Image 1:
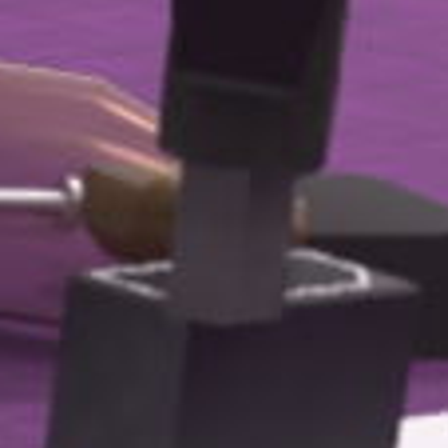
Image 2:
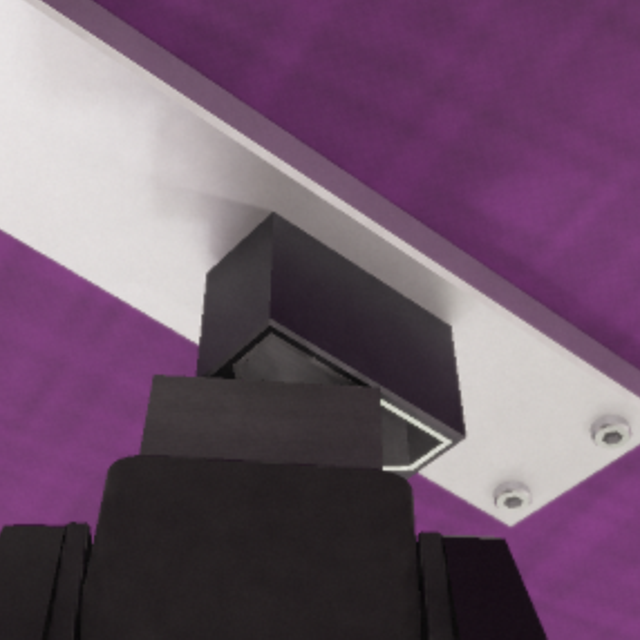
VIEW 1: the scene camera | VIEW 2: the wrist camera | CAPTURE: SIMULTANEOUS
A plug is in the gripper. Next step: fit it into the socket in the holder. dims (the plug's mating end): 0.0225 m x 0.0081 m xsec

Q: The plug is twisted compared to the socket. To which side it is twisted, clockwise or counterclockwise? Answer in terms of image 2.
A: Counterclockwise
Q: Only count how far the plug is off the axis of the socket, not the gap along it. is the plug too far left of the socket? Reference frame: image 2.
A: yes
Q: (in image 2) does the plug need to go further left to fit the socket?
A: no
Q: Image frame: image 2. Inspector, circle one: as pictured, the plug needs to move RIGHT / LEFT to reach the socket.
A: Right
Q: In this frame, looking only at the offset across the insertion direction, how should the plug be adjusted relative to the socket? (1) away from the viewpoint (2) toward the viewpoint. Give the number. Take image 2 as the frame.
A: 1
